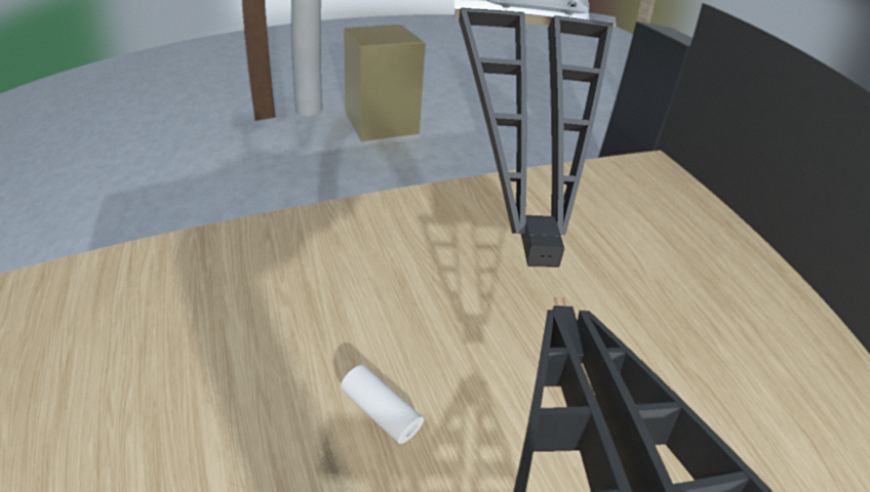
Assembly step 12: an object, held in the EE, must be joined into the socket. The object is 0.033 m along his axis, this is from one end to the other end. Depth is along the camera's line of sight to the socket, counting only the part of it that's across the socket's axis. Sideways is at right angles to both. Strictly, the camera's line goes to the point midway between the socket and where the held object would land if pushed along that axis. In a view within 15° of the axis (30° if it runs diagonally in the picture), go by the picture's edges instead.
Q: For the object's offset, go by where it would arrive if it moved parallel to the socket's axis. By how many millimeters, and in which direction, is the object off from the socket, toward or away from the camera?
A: 3.4 mm toward the camera
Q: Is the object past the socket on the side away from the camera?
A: No
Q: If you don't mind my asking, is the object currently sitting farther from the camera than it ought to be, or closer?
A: closer
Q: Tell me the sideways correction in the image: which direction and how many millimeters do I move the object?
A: Left, 1.2 mm
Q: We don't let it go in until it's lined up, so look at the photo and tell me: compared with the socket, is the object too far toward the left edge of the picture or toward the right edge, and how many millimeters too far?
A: Toward the right edge, 1.2 mm
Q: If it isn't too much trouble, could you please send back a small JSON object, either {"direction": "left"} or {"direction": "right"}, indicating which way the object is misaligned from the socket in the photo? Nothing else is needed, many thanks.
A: {"direction": "right"}
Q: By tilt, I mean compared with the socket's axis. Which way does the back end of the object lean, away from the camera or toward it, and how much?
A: Toward the camera, 5 degrees.
